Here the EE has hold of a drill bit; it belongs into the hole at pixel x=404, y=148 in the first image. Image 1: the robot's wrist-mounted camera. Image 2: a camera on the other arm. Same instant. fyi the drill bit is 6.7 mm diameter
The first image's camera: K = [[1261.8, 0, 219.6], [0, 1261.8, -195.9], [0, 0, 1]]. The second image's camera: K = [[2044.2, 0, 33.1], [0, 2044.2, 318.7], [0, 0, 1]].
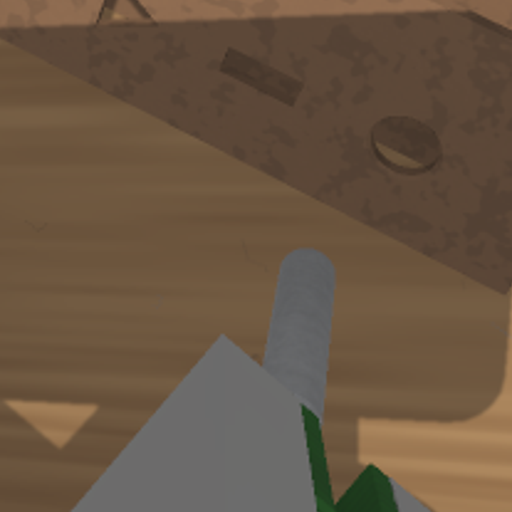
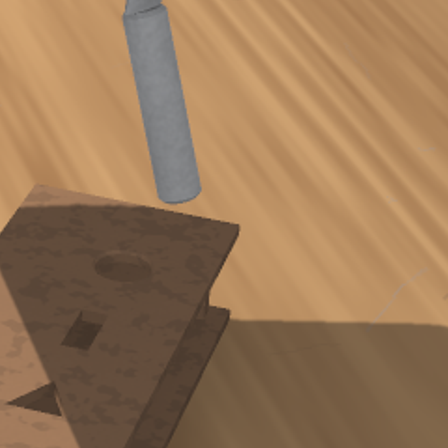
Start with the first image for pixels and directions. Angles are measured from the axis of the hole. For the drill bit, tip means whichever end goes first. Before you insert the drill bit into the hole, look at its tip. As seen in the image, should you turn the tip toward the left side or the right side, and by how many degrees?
The right side, 6.6 degrees

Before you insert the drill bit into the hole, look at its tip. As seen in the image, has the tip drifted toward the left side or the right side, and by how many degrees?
The left side, 6.6 degrees

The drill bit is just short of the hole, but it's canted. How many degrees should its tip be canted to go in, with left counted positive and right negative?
-6.6°

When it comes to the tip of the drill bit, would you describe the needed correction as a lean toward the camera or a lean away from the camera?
Toward

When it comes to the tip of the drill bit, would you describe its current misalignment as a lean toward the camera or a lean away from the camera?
Away

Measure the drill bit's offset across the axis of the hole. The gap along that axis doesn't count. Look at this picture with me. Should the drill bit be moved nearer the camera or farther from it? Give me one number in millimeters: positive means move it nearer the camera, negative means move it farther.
+8.8 mm

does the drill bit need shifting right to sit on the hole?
yes

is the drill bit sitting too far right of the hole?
no
